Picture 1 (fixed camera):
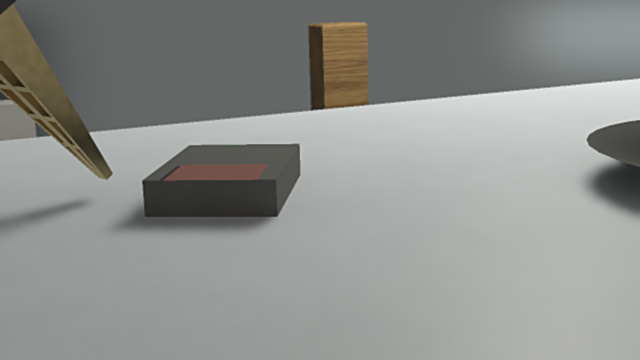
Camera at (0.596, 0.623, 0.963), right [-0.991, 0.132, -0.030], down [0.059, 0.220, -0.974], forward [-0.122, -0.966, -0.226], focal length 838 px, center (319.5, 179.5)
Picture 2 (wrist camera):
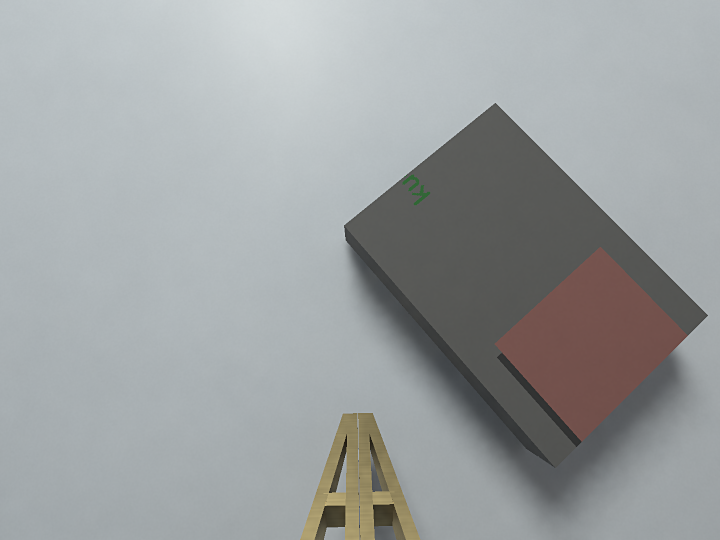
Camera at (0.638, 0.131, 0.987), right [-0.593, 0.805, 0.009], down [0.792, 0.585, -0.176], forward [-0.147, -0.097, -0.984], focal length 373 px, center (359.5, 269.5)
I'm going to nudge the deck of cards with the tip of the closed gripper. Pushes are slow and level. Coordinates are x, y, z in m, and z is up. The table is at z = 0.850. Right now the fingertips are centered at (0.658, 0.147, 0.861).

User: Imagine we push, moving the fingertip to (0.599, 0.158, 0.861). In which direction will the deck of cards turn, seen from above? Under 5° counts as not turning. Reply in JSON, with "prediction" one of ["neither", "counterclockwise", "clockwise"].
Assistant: {"prediction": "neither"}

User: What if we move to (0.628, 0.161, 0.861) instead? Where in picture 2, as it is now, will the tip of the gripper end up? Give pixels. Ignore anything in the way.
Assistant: (447, 365)

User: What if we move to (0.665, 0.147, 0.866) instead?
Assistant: (343, 442)
